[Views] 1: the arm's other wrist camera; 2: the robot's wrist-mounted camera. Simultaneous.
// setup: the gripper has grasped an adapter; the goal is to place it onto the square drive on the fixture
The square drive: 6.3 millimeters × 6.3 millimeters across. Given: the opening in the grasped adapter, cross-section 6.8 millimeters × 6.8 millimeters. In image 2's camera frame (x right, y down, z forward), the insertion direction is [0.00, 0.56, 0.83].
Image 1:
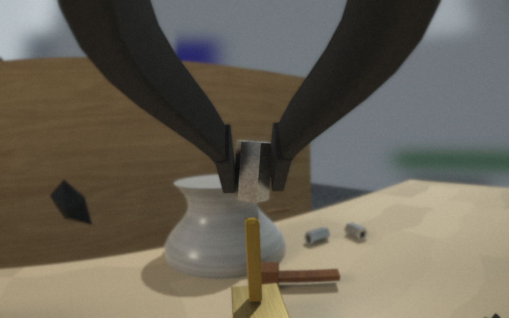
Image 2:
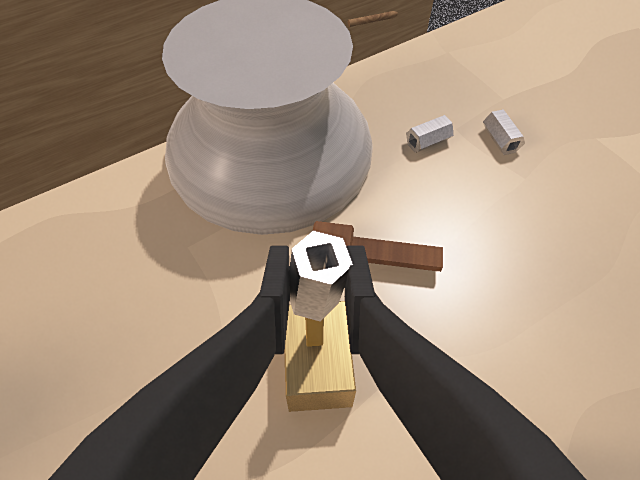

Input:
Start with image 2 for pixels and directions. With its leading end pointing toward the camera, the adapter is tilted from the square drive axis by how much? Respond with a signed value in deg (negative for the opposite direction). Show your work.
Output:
Leading end at (312, 297)
20 mm back along its center line: (320, 262)
If it were straight, that would be at (311, 260)
The difference has a component of 2.7 px toward the camera
At about 3.53 px/mm, that's 2.7 / 3.53 = 0.8 mm
Its top leans asin(0.8 / 20) = 2° that way, so its leading end points away from the camera
Final answer: -2
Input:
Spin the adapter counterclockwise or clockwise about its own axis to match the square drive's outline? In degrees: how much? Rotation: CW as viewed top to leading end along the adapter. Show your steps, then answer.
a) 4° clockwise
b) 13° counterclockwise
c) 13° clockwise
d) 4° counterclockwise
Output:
Across its leading end, its midline runs from (290, 302) to (334, 292)
Matched to the square drive, that would run from (289, 297) to (335, 297)
So it's rolled about 13° counterclockwise
Final answer: c
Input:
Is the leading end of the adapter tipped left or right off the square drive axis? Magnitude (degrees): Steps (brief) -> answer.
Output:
Leading end at (312, 297)
20 mm back along its center line: (320, 262)
If it were straight, that would be at (311, 260)
The difference has a component of 8.8 px right
At about 4.12 px/mm, that's 8.8 / 4.12 = 2.1 mm
Its top leans asin(2.1 / 20) = 6° that way, so its leading end points left
Final answer: left, 6°
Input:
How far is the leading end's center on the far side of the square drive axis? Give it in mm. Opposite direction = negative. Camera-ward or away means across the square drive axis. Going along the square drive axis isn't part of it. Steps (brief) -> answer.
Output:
Image 2: leading end at (312, 297), square drive at (313, 285)
Image 1: leading end at (250, 198), square drive at (251, 218)
Let g be the gap along the axis, d the offset away from image 2's camera, and s the offset to the right in image 2
s ≈ -0.4 mm
In image 2 it looks -3.3 mm out along the axis: 0.47 g + 0.88 d = -3.3
In image 1 it looks 8.4 mm out along the axis: 0.96 g + 0.28 d + 0.01 s = 8.4
Solving: g = 11.7 mm, d = -10.0 mm
Final answer: -10.0
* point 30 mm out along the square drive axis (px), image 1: (249, 152)
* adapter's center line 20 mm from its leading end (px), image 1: (254, 149)
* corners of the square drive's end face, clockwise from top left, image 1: (245, 217), (256, 216), (258, 219), (246, 220)
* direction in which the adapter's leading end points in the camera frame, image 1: [-0.07, 0.99, 0.10]
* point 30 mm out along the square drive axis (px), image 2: (313, 230)
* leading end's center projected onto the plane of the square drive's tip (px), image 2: (312, 315)
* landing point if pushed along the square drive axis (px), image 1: (251, 225)
